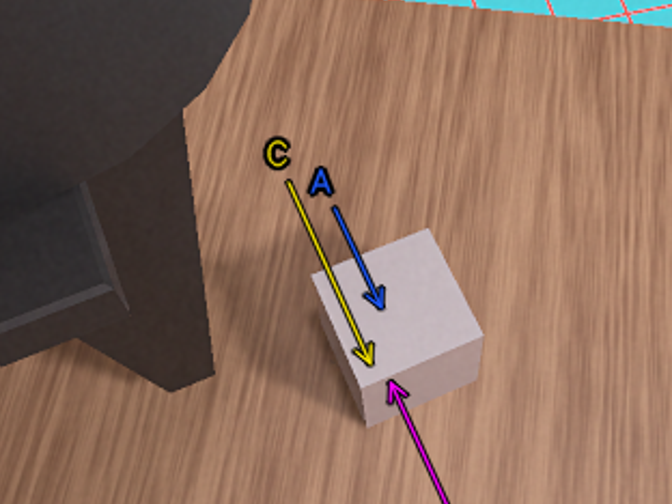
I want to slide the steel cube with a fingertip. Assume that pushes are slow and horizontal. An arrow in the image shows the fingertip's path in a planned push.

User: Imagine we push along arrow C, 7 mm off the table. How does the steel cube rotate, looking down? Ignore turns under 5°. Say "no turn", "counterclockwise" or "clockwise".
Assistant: counterclockwise
